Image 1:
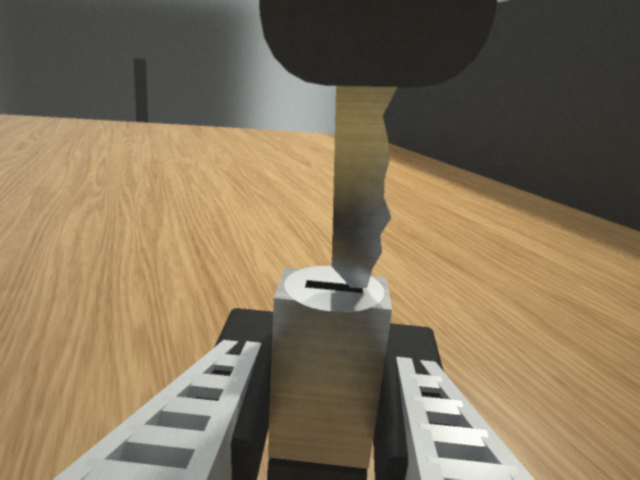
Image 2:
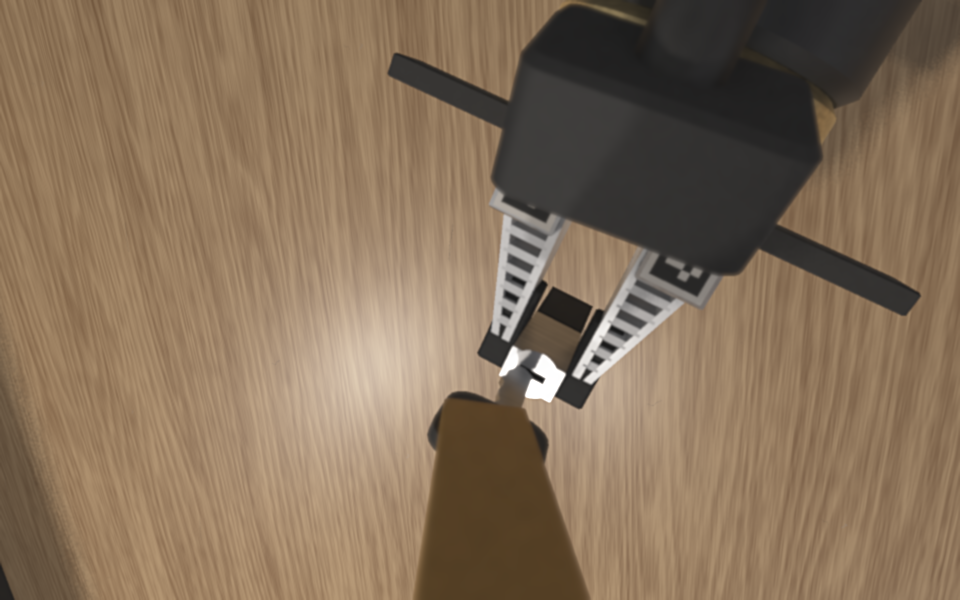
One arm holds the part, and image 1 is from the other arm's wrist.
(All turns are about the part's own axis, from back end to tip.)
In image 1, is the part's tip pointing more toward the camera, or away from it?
away
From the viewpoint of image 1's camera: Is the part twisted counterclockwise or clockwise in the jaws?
clockwise
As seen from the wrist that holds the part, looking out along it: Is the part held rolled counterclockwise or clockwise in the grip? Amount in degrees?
13° clockwise
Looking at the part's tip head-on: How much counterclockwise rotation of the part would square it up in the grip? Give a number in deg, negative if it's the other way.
-13
